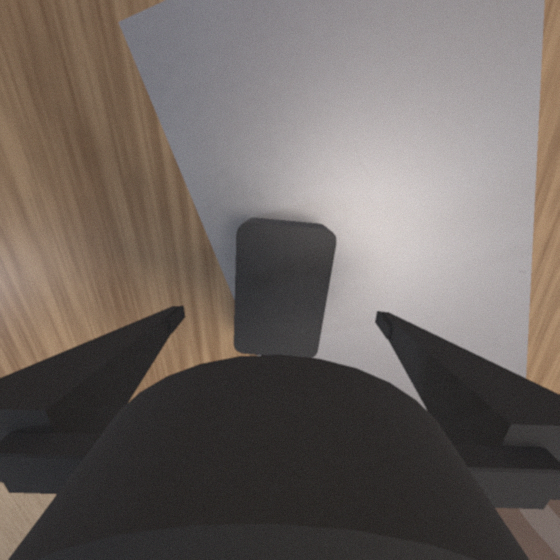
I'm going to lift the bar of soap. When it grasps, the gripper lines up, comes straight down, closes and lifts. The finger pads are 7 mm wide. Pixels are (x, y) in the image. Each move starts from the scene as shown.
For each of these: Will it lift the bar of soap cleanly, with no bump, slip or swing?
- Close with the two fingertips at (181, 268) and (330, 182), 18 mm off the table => No.
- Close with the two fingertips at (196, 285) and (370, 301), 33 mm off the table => No.
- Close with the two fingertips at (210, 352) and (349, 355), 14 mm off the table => No.
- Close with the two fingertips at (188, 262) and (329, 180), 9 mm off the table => No.
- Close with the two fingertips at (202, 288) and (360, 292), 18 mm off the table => Yes.
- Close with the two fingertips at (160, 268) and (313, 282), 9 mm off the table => No.
